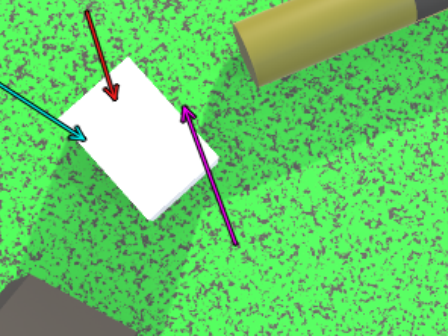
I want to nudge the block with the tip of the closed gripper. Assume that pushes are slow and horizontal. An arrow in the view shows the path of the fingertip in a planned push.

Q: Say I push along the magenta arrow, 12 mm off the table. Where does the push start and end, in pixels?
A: From (235, 243) to (184, 107)

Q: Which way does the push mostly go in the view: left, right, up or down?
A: up

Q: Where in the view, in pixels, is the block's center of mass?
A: (141, 141)

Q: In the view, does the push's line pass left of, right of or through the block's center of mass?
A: Right of it

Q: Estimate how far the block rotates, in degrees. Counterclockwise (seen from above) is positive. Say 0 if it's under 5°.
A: 57
